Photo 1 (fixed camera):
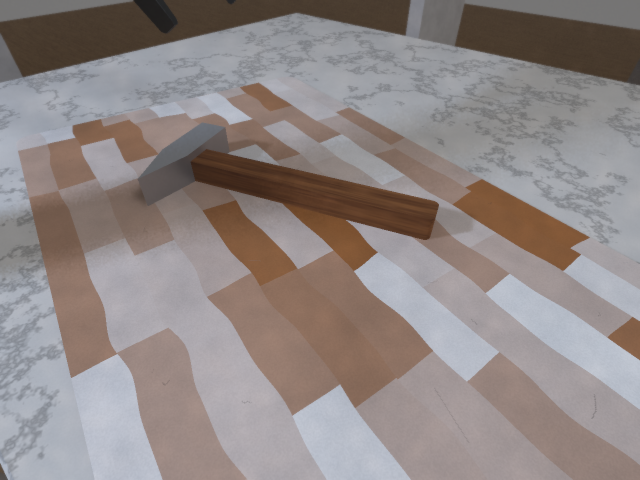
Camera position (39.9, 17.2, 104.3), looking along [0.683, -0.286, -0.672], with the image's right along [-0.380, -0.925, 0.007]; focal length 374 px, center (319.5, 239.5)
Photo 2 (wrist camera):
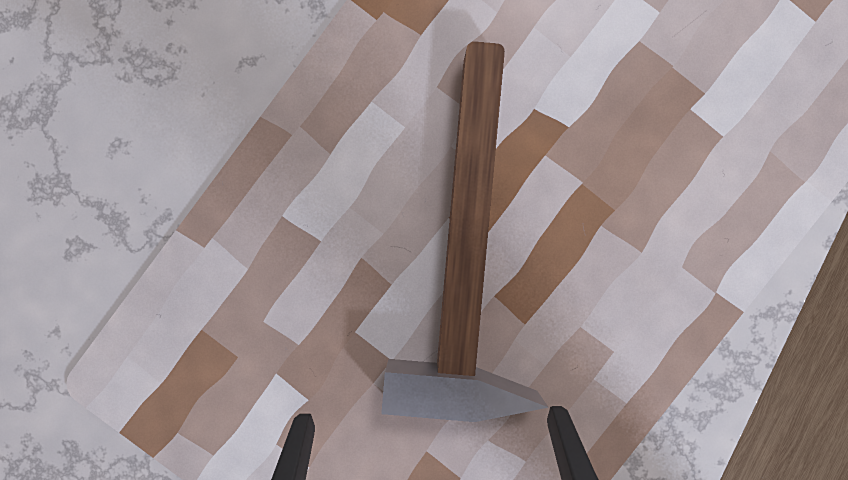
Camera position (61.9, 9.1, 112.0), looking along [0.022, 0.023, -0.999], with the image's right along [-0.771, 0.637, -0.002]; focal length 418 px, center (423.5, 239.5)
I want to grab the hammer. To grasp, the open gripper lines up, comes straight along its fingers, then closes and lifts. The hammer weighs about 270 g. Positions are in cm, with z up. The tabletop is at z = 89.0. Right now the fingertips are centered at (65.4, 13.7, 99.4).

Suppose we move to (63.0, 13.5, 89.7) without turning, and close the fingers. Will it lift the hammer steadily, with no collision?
Yes

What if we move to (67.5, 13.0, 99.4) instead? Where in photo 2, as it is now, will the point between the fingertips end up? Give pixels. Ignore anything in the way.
(365, 440)

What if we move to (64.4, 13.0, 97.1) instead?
(439, 353)
